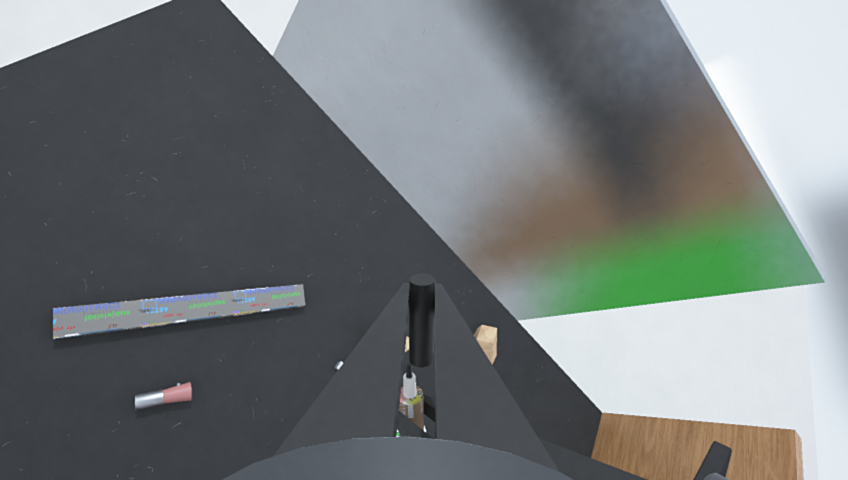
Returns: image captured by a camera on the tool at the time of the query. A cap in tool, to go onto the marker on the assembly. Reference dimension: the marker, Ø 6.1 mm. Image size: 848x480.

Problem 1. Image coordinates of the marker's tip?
(408, 364)

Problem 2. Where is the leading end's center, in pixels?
(421, 360)

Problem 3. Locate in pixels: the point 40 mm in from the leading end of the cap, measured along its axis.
(422, 279)

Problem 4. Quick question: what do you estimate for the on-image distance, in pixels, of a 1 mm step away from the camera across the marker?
1.5

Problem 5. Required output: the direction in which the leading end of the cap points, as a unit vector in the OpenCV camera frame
[-0.02, 0.93, 0.37]

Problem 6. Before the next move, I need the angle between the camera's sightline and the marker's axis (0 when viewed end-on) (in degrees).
49°

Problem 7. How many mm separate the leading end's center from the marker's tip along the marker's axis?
4 mm

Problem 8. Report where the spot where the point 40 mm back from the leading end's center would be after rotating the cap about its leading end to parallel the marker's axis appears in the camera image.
(419, 281)

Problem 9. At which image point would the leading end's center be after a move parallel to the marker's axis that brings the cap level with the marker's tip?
(421, 367)

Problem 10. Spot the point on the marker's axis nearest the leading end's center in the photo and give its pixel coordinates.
(408, 356)

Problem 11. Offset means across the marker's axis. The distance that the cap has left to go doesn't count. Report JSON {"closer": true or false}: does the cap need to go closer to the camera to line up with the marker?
{"closer": false}

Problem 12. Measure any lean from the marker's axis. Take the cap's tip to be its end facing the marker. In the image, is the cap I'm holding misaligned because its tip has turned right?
No

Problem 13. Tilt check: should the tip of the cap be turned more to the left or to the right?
right

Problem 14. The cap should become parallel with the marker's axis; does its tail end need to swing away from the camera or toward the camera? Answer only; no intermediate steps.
toward
